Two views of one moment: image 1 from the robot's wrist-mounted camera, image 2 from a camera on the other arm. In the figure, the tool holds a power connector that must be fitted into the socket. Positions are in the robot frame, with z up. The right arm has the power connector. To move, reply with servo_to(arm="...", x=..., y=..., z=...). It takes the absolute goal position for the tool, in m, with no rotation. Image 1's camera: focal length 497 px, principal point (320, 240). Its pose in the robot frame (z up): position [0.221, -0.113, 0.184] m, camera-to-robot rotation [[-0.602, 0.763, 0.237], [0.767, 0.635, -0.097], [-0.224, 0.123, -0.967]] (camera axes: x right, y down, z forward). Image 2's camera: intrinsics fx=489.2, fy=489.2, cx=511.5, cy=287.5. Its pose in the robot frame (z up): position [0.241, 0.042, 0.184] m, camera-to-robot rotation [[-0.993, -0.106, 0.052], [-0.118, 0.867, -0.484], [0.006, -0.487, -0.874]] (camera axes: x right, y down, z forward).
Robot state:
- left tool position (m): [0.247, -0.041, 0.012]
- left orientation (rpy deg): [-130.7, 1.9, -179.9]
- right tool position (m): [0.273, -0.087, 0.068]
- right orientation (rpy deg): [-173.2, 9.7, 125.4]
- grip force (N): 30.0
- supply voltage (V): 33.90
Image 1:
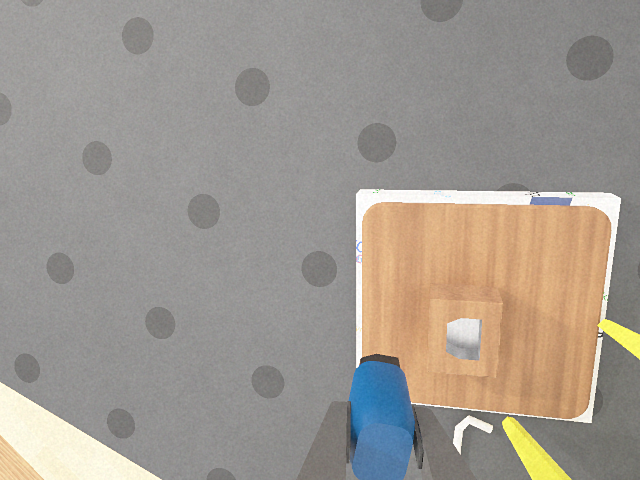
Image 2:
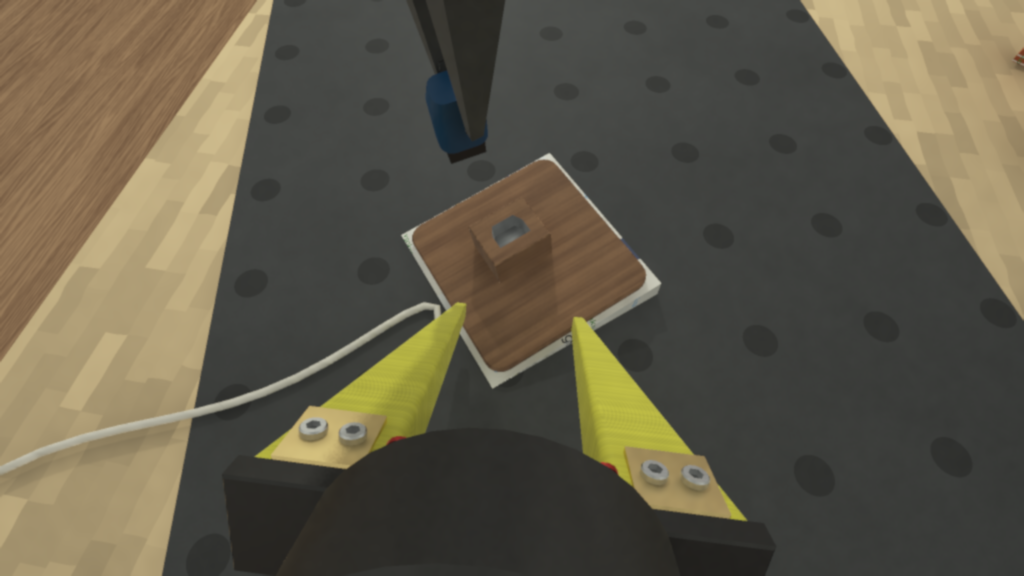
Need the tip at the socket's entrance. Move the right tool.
servo_to(arm="right", x=0.254, y=-0.070, z=0.042)
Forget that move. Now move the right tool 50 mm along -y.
servo_to(arm="right", x=0.273, y=-0.137, z=0.068)
